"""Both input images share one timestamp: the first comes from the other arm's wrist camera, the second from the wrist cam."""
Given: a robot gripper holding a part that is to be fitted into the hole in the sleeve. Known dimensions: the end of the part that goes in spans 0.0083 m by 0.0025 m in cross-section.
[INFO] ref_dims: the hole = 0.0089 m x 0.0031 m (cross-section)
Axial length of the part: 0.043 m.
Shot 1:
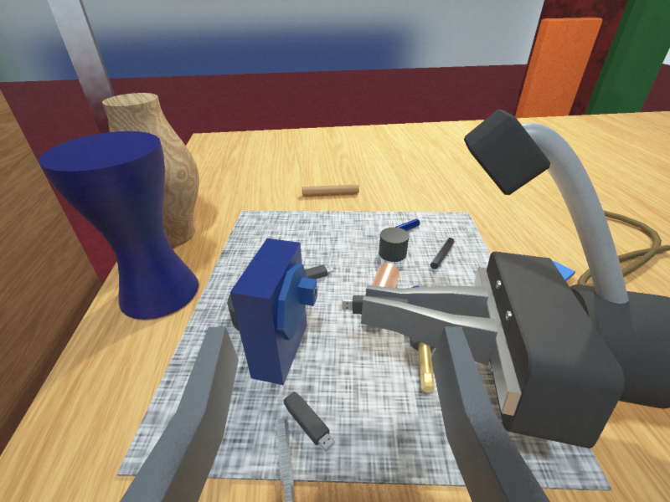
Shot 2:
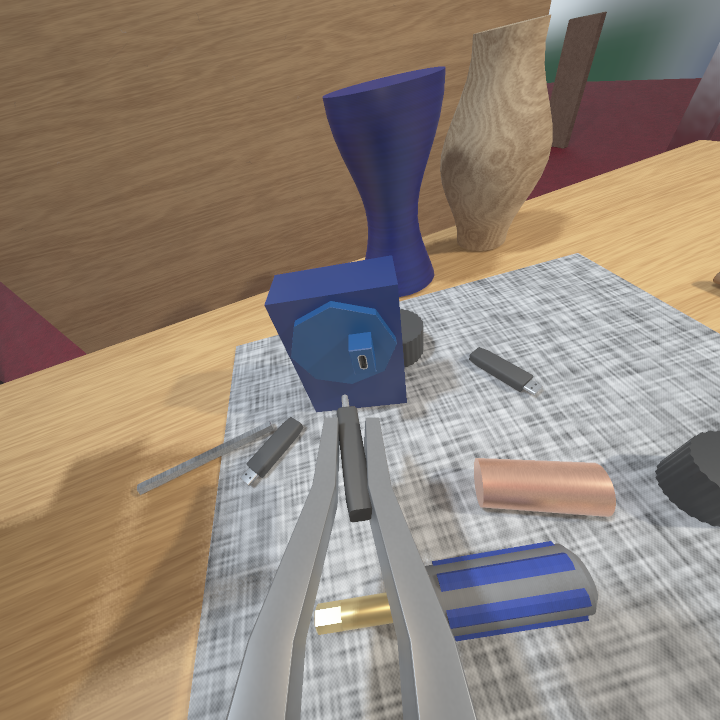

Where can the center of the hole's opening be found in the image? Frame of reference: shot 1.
[315, 292]

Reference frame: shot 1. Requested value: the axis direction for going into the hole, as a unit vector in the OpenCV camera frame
[-0.97, -0.13, 0.19]

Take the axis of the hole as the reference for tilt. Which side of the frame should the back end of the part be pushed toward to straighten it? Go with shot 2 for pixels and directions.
Left

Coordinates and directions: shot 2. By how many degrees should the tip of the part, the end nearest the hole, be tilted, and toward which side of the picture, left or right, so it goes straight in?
7° to the right

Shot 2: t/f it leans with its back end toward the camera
true

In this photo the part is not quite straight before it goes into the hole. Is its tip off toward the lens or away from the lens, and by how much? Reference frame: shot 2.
Away from the lens, 3°

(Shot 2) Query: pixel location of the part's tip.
[344, 401]

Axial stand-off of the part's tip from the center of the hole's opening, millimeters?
20.8 mm

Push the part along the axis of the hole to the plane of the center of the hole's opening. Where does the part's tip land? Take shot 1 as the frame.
[312, 299]

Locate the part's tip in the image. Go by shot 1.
[342, 304]

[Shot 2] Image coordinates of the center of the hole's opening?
[362, 362]

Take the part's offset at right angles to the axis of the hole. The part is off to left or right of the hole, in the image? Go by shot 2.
Left

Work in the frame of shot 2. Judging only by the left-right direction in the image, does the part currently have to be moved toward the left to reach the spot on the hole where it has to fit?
No

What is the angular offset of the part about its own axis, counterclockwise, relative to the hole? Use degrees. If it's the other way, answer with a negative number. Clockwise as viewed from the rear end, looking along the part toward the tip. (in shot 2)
-10

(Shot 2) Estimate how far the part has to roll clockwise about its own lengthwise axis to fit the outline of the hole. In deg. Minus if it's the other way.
-10

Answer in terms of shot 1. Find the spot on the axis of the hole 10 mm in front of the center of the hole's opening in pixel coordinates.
[329, 295]

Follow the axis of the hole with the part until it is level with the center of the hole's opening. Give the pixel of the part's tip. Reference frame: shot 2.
[345, 362]

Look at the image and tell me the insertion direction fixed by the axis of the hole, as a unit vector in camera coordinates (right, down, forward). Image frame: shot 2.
[0.00, -0.72, 0.69]

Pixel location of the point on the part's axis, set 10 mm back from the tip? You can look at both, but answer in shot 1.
[357, 304]

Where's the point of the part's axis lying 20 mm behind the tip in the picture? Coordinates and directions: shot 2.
[351, 445]
